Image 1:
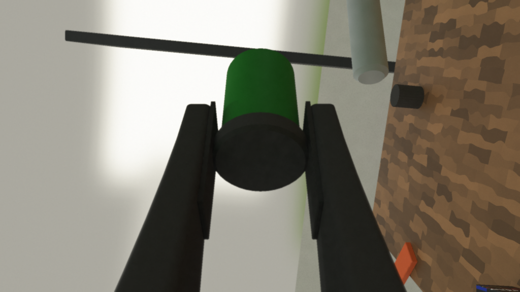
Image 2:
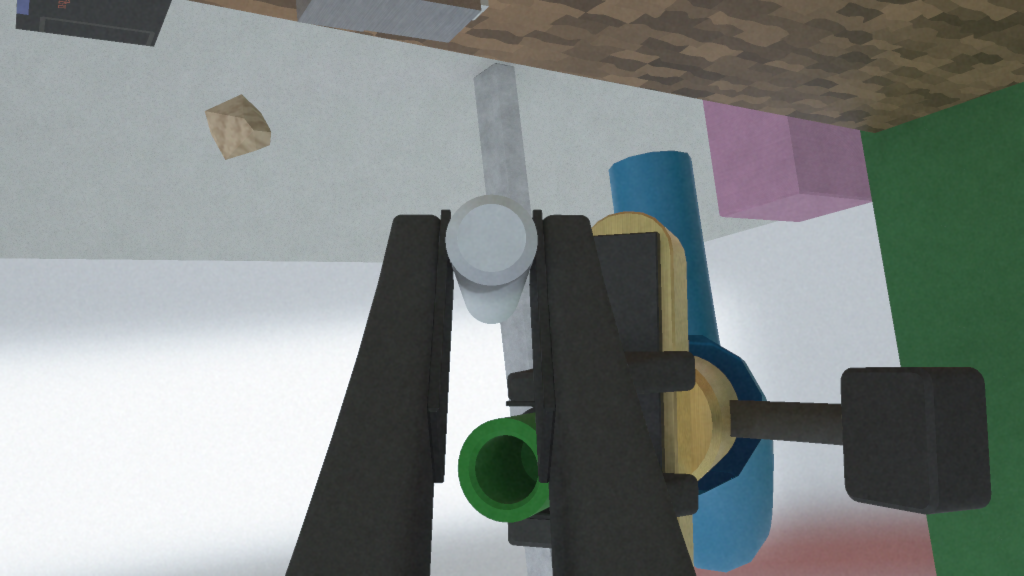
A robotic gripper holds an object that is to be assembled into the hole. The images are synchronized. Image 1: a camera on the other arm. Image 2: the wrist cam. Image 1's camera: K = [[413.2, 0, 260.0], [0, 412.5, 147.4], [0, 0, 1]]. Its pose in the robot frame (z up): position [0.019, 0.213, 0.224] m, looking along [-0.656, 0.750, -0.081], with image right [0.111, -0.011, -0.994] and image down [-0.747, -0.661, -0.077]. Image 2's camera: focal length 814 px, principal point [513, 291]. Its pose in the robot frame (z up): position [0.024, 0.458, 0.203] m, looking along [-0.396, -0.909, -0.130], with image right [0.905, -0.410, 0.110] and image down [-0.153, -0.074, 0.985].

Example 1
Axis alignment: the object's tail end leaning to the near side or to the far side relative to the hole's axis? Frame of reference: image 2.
Near side
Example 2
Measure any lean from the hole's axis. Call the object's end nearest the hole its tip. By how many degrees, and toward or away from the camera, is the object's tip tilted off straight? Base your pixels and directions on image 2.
22 degrees, away from the camera.
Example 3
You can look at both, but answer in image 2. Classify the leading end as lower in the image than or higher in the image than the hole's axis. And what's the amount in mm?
32.7 mm higher
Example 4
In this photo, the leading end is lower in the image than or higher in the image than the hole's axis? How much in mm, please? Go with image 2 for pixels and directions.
32.7 mm higher
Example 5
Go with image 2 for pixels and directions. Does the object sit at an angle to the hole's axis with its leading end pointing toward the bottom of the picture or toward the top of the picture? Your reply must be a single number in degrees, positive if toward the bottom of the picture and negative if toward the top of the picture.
0
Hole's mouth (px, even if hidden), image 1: [260, 77]
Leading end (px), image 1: [371, 77]
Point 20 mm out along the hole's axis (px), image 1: [260, 41]
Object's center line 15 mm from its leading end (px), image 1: [366, 36]
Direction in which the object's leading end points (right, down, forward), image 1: [-0.01, 0.92, -0.39]
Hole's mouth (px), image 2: [504, 469]
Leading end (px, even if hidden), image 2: [491, 297]
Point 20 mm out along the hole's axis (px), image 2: [461, 484]
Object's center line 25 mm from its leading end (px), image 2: [491, 282]
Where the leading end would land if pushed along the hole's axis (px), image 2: [496, 298]
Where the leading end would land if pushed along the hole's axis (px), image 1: [372, 82]
